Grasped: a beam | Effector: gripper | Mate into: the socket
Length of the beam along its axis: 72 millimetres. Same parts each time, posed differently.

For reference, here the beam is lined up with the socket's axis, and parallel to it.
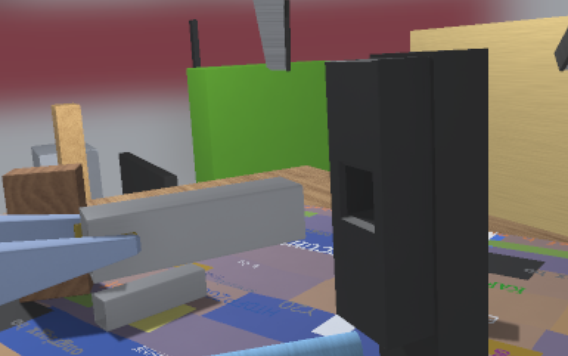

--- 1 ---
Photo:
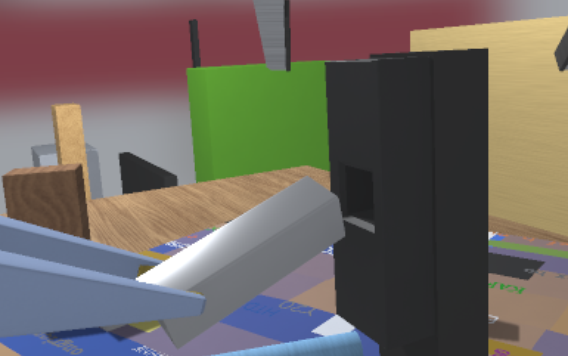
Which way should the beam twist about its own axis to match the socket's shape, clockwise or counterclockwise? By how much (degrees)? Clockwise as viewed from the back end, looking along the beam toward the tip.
counterclockwise, 18 degrees

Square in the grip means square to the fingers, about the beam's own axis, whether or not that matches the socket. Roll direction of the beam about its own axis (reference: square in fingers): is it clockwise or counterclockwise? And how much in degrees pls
clockwise, 20 degrees

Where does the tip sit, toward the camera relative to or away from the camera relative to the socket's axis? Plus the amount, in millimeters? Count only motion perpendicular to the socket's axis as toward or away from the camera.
away, 0.6 mm
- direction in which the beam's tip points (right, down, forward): [0.79, -0.46, 0.40]

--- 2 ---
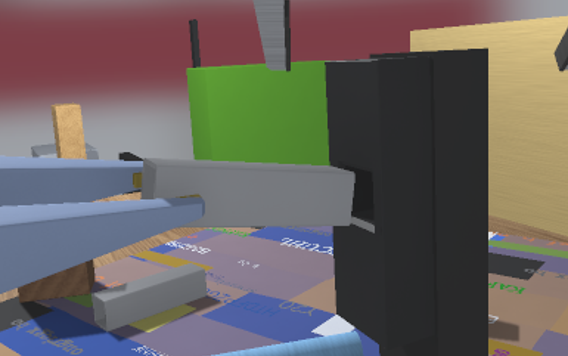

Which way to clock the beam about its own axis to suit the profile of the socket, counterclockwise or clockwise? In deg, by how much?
0 degrees

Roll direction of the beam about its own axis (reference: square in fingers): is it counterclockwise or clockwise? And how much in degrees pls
counterclockwise, 13 degrees

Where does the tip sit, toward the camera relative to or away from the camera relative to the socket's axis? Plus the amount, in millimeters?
toward, 2.1 mm
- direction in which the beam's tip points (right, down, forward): [0.89, 0.05, 0.46]

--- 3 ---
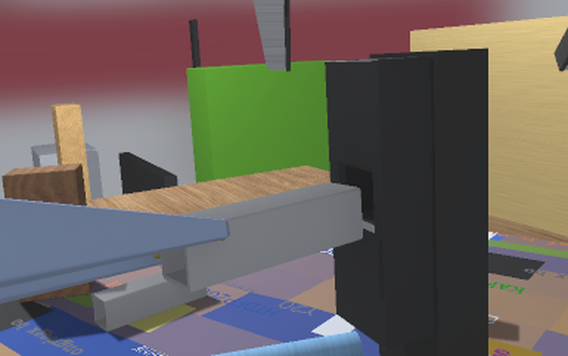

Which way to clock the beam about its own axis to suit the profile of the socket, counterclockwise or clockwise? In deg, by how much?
clockwise, 1 degree

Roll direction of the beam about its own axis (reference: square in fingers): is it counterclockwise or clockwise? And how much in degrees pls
clockwise, 24 degrees

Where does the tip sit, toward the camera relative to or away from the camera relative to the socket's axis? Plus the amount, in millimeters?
away, 2.1 mm
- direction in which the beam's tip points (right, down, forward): [0.79, -0.14, 0.60]

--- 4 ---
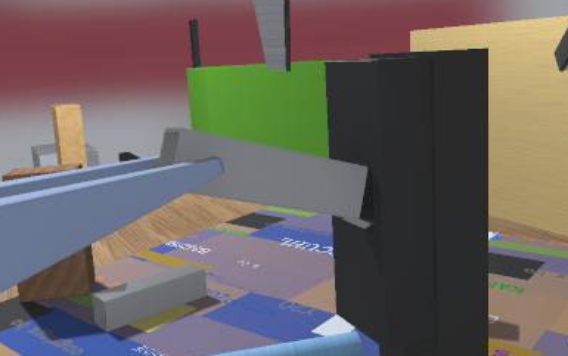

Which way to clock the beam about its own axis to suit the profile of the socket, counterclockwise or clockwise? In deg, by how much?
clockwise, 5 degrees

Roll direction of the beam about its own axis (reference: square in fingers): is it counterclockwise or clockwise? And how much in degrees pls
counterclockwise, 2 degrees

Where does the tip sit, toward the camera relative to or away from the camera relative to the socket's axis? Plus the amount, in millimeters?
toward, 1.3 mm
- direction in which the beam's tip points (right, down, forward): [0.86, 0.18, 0.47]

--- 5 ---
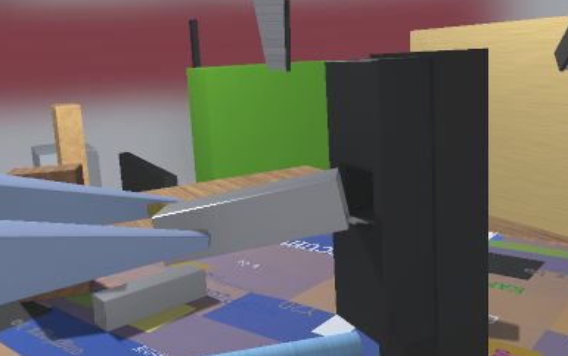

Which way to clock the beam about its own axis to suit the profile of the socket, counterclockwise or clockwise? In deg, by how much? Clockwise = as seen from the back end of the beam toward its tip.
clockwise, 2 degrees

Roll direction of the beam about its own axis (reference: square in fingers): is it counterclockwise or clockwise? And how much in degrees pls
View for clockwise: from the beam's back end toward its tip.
counterclockwise, 16 degrees

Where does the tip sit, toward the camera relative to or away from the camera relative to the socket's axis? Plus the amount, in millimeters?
toward, 2.3 mm
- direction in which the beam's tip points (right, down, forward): [0.97, -0.21, -0.14]

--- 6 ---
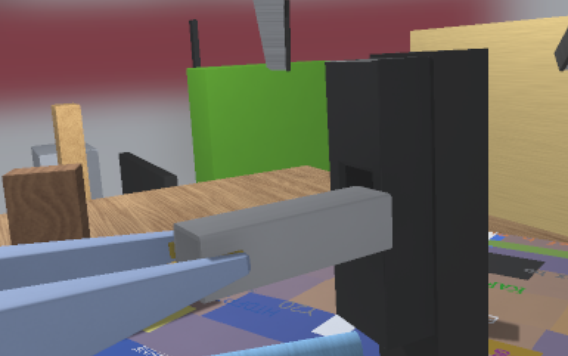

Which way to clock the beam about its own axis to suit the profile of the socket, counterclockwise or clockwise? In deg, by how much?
0 degrees

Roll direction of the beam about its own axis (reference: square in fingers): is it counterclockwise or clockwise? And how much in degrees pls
0 degrees

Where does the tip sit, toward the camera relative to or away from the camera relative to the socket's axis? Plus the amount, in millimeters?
toward, 14.6 mm
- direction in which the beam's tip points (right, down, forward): [0.82, -0.13, 0.55]

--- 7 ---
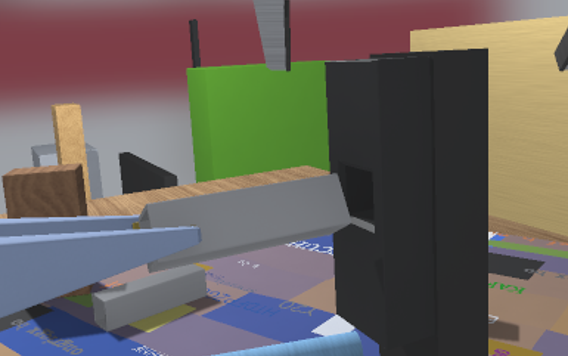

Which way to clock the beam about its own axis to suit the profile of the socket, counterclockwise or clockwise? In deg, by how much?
clockwise, 28 degrees

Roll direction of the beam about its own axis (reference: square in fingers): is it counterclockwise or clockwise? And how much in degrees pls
counterclockwise, 22 degrees

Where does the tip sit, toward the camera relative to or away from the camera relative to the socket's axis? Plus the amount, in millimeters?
away, 4.9 mm
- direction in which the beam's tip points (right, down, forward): [0.89, -0.12, 0.45]
